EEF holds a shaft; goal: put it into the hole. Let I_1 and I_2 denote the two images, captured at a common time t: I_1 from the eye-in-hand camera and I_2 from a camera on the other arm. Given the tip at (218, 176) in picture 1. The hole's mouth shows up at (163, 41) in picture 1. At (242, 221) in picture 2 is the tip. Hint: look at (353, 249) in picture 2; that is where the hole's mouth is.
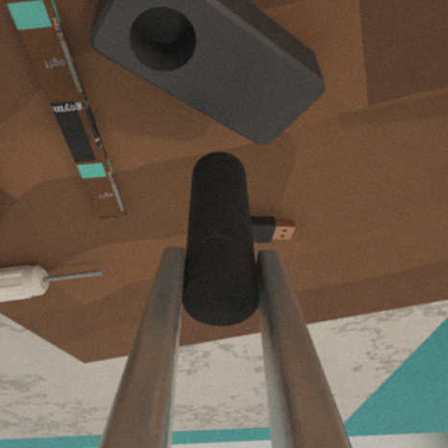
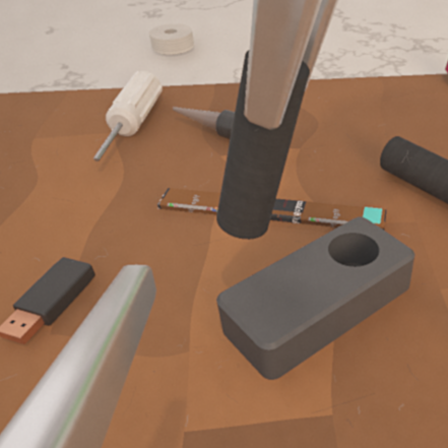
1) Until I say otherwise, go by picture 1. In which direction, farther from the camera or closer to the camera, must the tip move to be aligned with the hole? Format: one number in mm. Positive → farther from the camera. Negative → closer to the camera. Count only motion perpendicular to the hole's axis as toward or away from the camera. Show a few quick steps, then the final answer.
Picture 1: tip at (218, 176), hole at (163, 41)
Picture 2: tip at (242, 221), hole at (353, 249)
Let g be the gap along the axis, d the offset away from picture 1's camera, and s the offset to the right in picture 1
s ≈ 17.5 mm
In picture 1 it looks 44.1 mm out along the axis: 0.49 g + 0.87 d - 0.1 s = 44.1
In picture 2 it looks 8.3 mm out along the axis: 0.75 g + 0.1 d - 0.66 s = 8.3
Solving: g = 21.0 mm, d = 40.9 mm
=> -40.9
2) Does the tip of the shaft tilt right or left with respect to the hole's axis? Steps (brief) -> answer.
Tip at (218, 176)
50 mm back along its center line: (220, 265)
If it were straight, that would be at (228, 293)
The difference has a component of 9.3 px left
At about 3.38 px/mm, that's 9.3 / 3.38 = 2.8 mm
Its tail end leans asin(2.8 / 50) = 3° that way, so its tip points right
=> right
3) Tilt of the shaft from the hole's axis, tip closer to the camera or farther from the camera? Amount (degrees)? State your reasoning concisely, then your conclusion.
If it were straight, the shaft would be seen about 45° from end-on
It's seen about 30° from end-on
Its tail end leans 45 - 30 = 15° closer to the camera, so its tip points farther from the camera
=> farther, 15°
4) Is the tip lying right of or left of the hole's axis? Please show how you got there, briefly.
Tip at (218, 176), hole at (163, 41)
Gap along the axis ≈ 21.3 mm
Pushed straight in, it lands at (215, 138)
Its miss has a component of 48.1 px right
Scale that way ≈ 2.75 px/mm
Offset = 48.1 / 2.75 = 17.5 mm
=> right
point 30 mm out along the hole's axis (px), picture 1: (161, 98)
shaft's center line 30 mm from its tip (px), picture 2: (257, 156)
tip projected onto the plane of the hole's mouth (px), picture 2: (248, 262)
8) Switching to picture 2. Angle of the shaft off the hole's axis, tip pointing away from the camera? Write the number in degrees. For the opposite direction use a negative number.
1
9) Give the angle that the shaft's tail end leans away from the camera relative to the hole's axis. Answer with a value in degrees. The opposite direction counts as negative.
-1
